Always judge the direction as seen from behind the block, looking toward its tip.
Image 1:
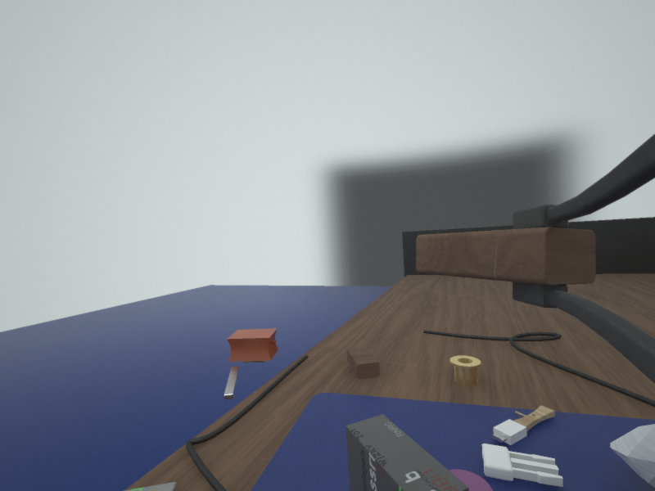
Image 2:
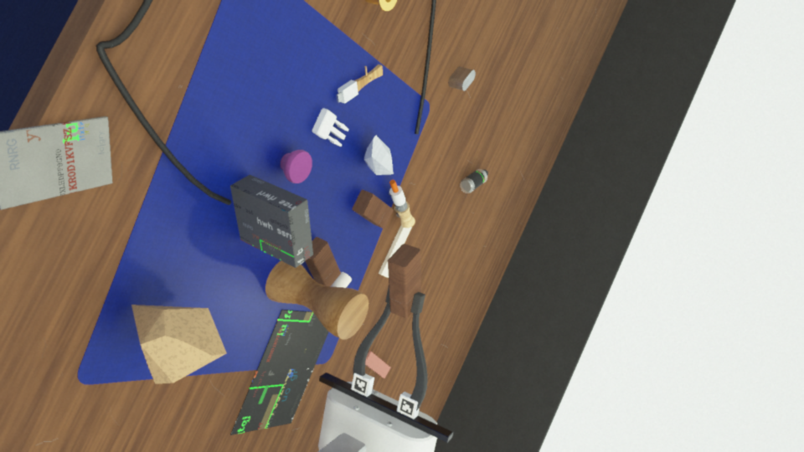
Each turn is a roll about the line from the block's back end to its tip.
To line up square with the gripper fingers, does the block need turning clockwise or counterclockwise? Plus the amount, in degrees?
0°
